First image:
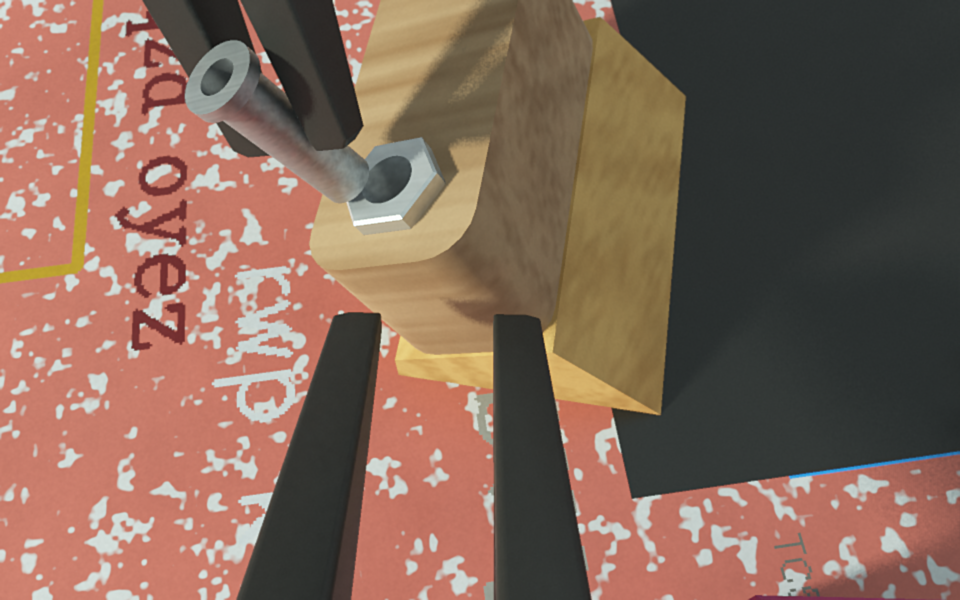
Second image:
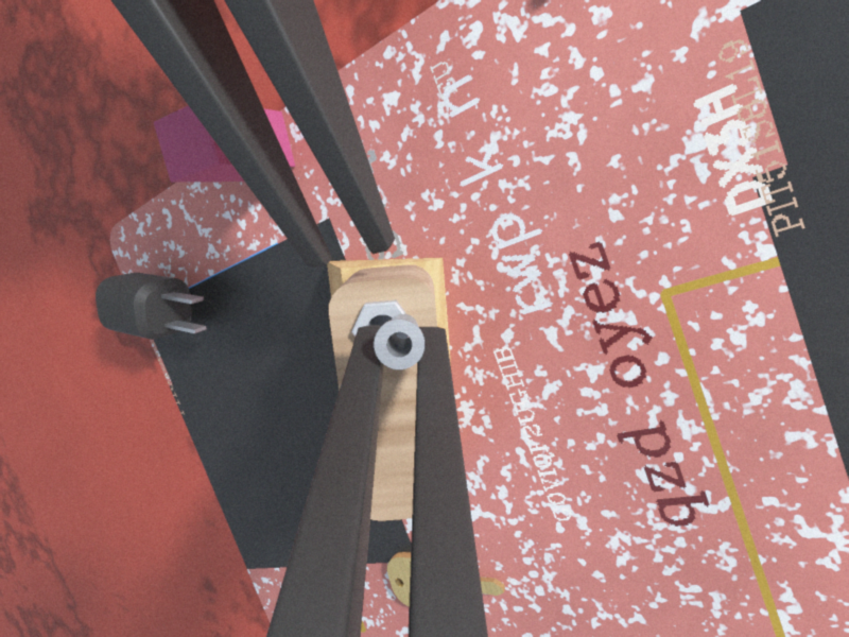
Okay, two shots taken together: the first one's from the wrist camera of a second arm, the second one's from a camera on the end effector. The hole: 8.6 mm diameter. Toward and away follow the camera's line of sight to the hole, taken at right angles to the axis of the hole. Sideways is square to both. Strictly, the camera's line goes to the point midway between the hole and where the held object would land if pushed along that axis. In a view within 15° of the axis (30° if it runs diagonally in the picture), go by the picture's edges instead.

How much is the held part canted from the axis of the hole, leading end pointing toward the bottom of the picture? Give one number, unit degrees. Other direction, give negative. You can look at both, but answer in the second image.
7
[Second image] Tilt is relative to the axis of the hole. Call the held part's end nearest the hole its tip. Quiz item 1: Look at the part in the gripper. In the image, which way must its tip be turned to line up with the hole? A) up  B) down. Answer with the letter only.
A
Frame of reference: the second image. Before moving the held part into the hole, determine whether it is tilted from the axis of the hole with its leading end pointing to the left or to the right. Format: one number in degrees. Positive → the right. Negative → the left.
-1
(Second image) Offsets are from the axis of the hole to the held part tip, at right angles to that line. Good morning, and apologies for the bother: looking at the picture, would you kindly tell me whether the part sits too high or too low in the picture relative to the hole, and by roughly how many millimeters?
Too high, by 0.9 mm
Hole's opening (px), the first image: (386, 179)
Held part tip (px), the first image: (347, 179)
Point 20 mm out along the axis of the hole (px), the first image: (306, 91)
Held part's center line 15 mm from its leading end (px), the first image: (280, 127)
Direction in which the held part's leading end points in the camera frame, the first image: [0.49, 0.36, 0.79]
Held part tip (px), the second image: (403, 328)
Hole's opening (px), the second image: (382, 330)
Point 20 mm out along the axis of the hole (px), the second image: (375, 351)
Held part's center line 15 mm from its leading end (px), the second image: (401, 336)
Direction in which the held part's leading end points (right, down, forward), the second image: [-0.01, -0.11, 0.99]
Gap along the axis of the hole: 2.0 mm
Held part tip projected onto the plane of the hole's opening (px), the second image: (403, 326)
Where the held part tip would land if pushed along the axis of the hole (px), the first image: (354, 187)
